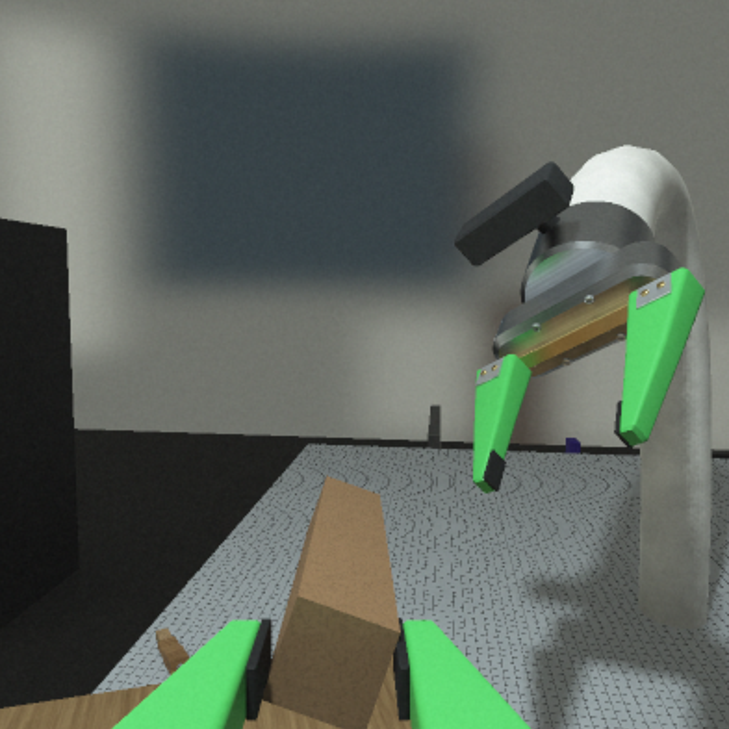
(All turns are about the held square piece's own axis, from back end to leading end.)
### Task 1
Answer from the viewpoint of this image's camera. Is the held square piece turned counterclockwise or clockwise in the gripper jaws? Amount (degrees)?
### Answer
Clockwise, 20 degrees
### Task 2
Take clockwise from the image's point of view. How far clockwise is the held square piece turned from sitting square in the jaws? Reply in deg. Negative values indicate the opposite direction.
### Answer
20
